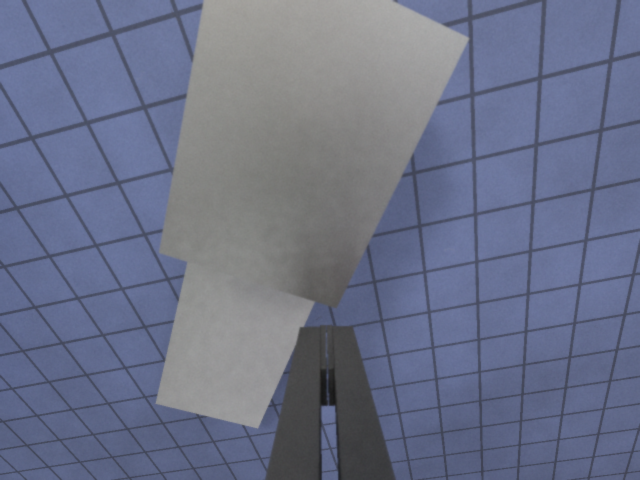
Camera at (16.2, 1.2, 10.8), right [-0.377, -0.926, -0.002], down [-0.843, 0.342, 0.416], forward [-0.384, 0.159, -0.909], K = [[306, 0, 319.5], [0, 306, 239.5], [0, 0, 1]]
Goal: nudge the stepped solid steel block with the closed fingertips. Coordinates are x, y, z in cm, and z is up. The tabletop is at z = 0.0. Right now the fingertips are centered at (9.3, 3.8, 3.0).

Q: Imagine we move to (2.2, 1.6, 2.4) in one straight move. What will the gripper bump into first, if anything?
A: Nothing
